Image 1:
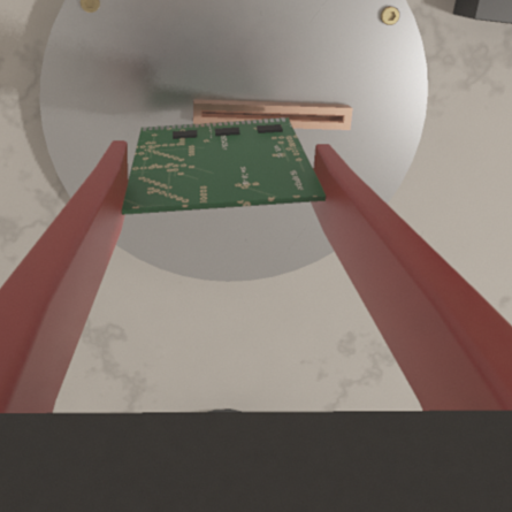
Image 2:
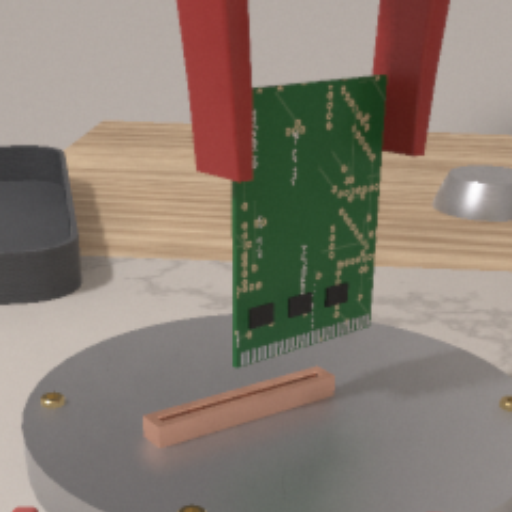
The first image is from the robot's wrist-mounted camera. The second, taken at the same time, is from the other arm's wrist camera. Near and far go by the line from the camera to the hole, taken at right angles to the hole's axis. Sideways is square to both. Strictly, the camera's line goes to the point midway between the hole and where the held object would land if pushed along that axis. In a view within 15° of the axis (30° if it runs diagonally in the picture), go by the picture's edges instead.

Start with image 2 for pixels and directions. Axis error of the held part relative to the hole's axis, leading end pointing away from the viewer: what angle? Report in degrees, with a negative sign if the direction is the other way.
-3
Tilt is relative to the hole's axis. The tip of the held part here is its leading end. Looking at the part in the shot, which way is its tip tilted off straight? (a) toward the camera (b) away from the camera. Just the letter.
a
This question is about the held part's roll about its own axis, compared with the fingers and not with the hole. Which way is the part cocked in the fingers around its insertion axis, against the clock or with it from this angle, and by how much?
Against the clock, 5°
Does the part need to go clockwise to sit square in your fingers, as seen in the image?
Yes
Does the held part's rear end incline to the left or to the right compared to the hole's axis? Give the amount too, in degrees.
left, 1°
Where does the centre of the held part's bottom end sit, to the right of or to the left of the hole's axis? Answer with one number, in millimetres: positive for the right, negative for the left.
+16
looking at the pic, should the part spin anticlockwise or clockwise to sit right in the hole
clockwise
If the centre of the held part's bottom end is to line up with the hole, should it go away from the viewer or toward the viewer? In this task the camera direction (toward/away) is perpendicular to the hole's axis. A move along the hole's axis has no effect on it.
toward
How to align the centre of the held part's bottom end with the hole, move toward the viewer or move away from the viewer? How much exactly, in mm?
toward, 14 mm
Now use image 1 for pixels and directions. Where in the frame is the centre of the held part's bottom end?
(215, 124)
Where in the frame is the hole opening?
(273, 116)
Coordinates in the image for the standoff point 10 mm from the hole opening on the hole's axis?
(277, 123)
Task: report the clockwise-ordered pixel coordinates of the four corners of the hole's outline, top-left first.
(202, 111), (343, 116), (342, 121), (202, 117)
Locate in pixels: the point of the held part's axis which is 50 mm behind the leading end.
(221, 179)
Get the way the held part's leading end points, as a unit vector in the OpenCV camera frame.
[-0.04, -0.36, 0.93]
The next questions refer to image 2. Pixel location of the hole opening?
(243, 394)
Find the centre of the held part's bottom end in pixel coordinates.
(305, 346)
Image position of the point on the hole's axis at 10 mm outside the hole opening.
(243, 360)
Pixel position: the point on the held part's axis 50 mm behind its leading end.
(311, 154)
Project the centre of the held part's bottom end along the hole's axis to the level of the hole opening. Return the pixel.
(303, 375)
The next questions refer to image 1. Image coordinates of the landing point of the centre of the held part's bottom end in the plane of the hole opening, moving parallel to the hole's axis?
(213, 118)
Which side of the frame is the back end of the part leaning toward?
Left
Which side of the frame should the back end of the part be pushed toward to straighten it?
Right
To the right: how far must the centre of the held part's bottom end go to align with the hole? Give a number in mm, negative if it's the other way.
+20
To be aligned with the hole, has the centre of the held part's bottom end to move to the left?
no
